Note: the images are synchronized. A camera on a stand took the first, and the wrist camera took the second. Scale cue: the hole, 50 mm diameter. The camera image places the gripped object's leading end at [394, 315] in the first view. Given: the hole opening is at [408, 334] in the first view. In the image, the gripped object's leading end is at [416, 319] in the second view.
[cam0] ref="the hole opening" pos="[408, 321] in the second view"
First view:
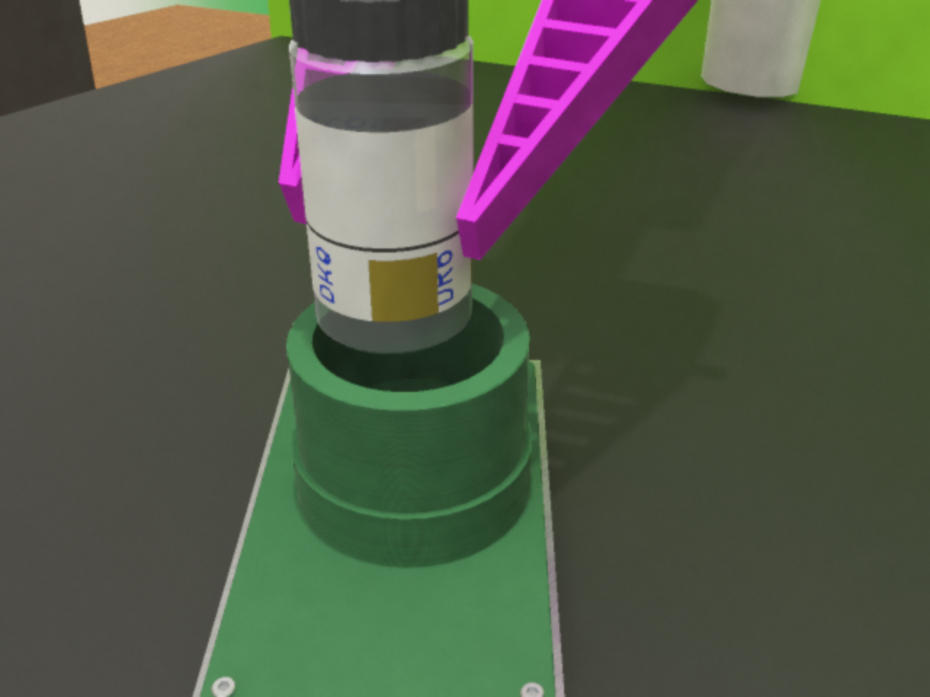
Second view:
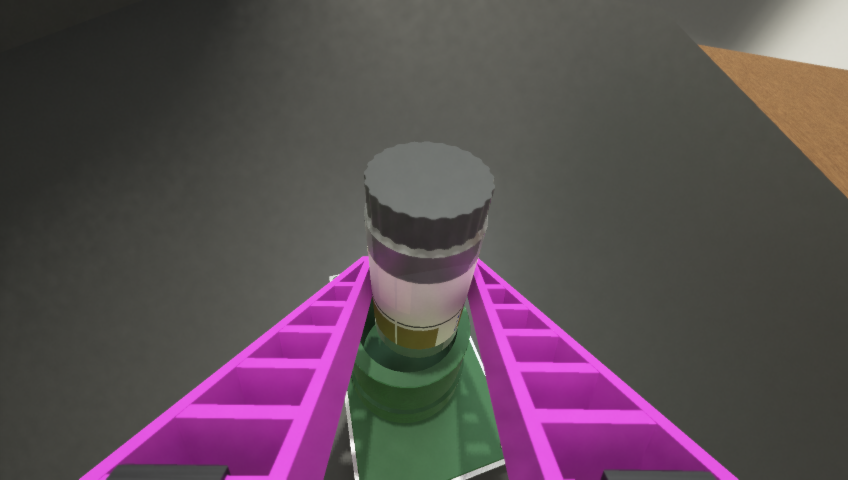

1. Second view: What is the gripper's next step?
Move the gripped object 4.1 mm to the left. Then slide it straight in.
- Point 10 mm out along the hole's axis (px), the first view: [407, 302]
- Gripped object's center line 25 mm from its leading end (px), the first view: [390, 229]
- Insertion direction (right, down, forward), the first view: [0.00, 0.83, 0.56]
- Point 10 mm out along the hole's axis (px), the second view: [408, 311]
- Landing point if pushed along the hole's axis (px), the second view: [416, 323]
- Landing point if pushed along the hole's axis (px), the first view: [395, 330]

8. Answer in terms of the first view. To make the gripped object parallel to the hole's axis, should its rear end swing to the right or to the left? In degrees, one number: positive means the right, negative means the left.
0
